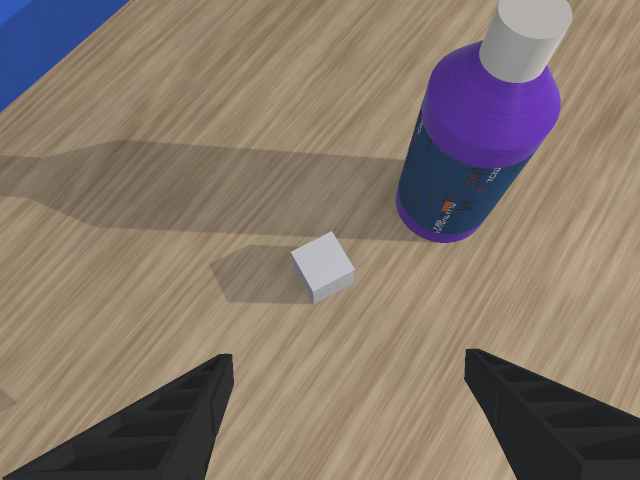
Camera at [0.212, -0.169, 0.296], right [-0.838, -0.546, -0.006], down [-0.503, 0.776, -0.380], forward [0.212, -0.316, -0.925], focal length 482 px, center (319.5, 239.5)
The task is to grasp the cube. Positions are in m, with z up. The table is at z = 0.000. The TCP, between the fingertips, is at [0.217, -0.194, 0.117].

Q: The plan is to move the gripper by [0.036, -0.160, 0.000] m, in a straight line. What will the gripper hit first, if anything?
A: The bottle
